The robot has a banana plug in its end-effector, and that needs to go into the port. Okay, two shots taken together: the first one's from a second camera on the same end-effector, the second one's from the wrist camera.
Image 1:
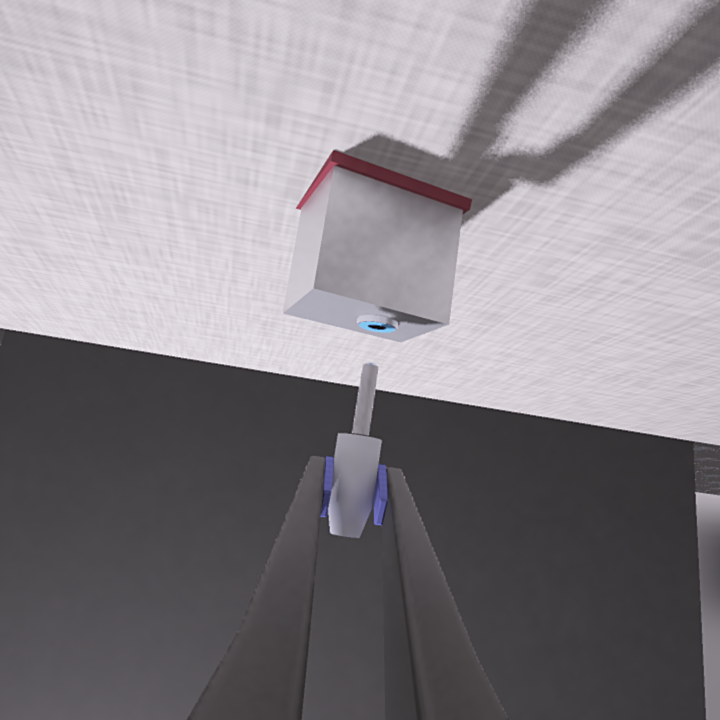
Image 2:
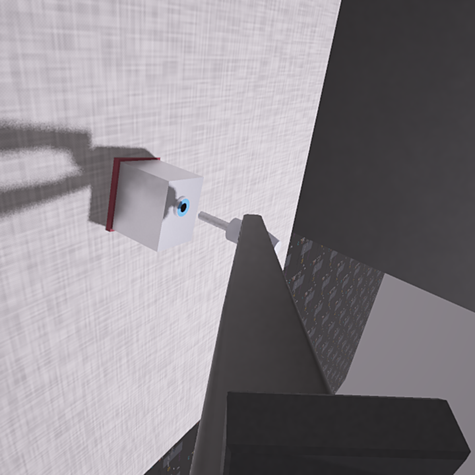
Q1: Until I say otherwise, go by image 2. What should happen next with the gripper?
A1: It's lined up and straight, so slide it straight in.
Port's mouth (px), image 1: (377, 327)
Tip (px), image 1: (370, 363)
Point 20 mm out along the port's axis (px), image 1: (365, 406)
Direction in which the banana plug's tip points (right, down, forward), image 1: [0.15, -0.97, 0.20]
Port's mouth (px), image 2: (183, 207)
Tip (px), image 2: (199, 214)
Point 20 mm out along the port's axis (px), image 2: (218, 222)
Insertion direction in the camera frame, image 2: [-0.83, -0.37, 0.41]
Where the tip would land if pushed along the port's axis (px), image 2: (183, 207)
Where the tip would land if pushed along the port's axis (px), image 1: (376, 327)
